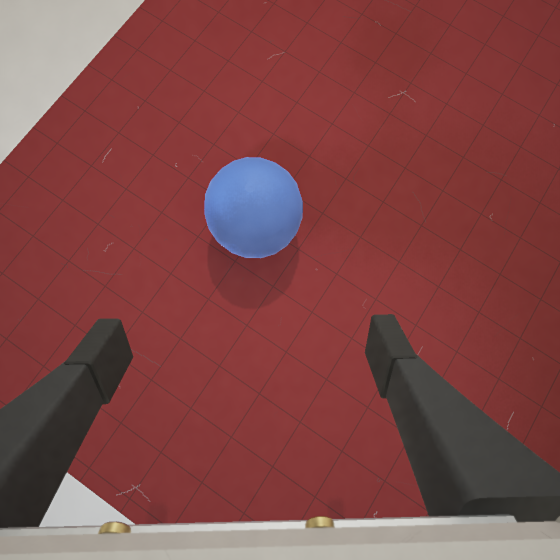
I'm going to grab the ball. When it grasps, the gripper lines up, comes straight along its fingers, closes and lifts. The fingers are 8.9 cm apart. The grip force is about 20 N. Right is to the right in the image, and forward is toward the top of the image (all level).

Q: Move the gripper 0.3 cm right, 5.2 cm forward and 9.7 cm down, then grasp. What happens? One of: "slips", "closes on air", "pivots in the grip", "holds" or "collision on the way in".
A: slips

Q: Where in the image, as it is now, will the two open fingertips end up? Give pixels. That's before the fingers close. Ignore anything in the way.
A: (202, 260) and (328, 258)

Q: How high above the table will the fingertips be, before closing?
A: 2.4 cm

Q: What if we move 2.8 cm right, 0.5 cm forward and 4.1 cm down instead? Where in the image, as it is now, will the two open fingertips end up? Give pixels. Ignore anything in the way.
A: (223, 326) and (398, 324)

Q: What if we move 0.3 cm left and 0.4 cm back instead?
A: (119, 350) and (360, 346)

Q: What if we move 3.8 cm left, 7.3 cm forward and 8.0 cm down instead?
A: (135, 222) and (270, 220)

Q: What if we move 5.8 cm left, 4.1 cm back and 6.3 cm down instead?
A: (70, 411) and (233, 407)

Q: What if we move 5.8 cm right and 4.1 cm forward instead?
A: (283, 233) and (507, 231)

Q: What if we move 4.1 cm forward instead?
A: (136, 231) and (362, 229)
